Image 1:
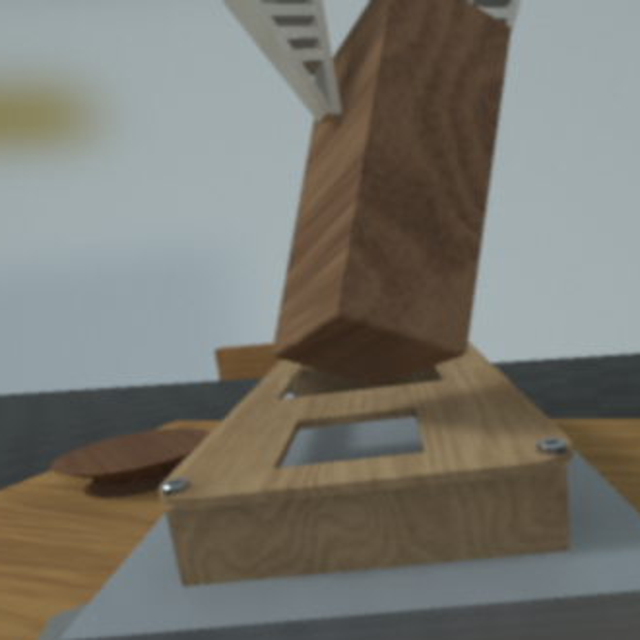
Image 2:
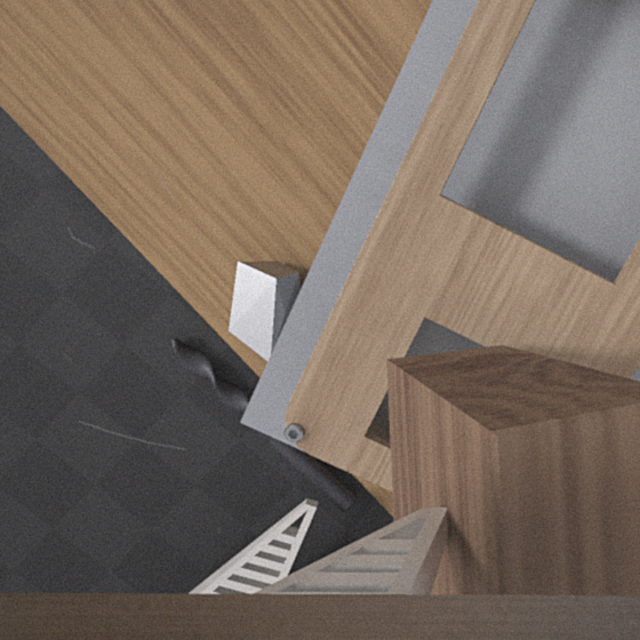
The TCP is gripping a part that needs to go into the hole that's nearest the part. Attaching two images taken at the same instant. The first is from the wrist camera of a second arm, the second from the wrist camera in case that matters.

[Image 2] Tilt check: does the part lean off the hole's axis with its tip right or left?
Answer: Left

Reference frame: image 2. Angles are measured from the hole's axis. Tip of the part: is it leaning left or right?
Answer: Left.

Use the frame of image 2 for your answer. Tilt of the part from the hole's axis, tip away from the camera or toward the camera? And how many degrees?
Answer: 24.2 deg away

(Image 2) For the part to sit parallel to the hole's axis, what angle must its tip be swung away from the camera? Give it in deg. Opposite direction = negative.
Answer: -24.2

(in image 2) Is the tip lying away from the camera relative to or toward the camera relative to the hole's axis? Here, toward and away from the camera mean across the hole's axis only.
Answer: Toward

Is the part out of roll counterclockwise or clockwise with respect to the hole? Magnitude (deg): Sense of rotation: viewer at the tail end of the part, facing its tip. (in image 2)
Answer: 27.8 deg counterclockwise

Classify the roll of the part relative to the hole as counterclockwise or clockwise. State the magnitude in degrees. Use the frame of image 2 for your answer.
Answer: 27.8 deg counterclockwise
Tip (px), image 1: [360, 356]
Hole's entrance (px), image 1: [352, 434]
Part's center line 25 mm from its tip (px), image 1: [376, 259]
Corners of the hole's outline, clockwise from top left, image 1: [297, 420], [415, 407], [425, 452], [272, 468]
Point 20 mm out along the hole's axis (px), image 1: [342, 352]
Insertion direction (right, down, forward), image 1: [0.13, 0.95, 0.30]
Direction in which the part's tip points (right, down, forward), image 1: [-0.16, 0.98, -0.13]
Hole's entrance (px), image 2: [443, 401]
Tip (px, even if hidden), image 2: [450, 431]
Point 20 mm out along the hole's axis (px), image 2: [429, 439]
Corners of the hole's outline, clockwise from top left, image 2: [424, 316], [525, 365], [461, 481], [363, 436]
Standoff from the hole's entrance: 18.0 mm
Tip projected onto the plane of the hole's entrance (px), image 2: [460, 398]
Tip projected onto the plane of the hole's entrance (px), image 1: [369, 428]
